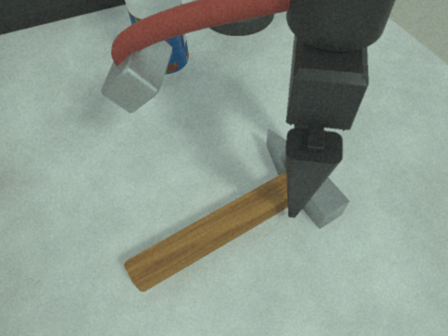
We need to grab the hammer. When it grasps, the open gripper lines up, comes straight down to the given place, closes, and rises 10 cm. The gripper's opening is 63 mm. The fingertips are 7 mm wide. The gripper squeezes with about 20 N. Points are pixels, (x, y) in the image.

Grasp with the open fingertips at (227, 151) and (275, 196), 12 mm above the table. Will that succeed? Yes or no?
No
